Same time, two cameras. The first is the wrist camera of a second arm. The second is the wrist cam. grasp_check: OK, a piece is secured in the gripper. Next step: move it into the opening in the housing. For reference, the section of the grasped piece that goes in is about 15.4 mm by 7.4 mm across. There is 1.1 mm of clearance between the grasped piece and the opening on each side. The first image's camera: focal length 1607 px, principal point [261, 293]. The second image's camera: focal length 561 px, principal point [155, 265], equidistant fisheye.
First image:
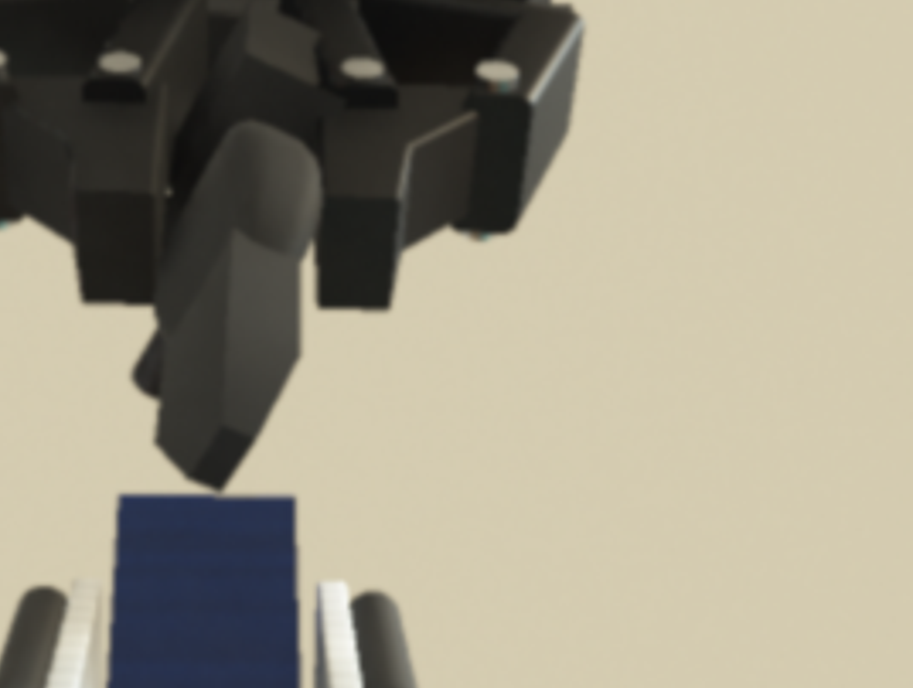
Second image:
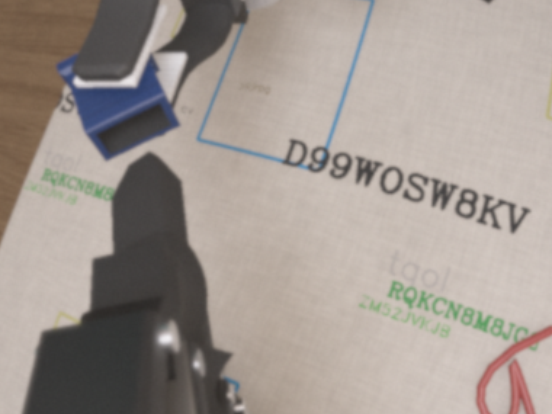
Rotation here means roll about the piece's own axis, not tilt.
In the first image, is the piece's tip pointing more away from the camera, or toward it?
toward
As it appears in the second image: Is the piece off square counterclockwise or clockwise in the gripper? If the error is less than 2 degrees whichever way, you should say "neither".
counterclockwise
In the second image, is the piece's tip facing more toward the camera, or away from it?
away
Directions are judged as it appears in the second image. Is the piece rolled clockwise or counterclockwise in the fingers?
counterclockwise
